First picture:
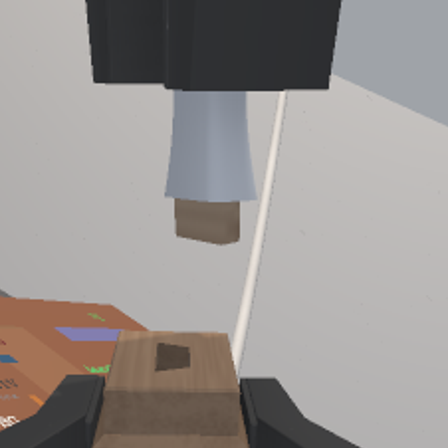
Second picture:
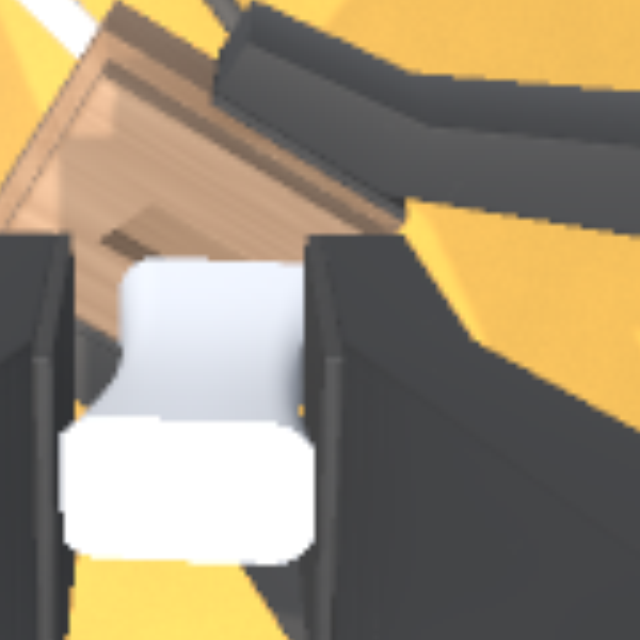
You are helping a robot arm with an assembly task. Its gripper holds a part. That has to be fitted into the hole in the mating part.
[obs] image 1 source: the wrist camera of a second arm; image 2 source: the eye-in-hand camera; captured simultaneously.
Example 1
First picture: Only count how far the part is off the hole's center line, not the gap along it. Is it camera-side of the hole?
Yes.
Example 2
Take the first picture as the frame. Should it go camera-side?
No.
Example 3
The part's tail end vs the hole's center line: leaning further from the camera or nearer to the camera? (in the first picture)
further
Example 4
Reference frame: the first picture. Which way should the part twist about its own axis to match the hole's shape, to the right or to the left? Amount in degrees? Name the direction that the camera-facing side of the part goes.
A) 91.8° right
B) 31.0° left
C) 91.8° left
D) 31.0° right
B
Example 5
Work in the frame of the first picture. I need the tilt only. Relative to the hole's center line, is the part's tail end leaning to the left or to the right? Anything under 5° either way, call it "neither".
neither
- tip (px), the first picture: (209, 239)
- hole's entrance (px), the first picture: (173, 356)
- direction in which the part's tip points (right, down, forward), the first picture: [0.00, 0.96, 0.29]
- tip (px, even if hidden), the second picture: (232, 291)
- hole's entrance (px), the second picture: (187, 258)
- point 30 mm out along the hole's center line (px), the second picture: (168, 400)
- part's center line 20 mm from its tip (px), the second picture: (206, 400)
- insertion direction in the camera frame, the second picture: [-0.02, -0.28, 0.96]
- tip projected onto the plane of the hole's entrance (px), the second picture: (236, 219)
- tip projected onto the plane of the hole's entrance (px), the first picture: (205, 360)
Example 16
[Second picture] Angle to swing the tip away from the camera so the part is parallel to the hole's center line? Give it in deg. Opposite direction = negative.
0.8
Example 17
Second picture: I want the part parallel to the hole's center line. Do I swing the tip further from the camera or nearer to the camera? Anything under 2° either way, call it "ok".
ok
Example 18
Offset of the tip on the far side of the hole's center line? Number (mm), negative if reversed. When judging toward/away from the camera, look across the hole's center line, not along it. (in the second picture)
-3.6
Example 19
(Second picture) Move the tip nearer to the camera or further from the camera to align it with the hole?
further
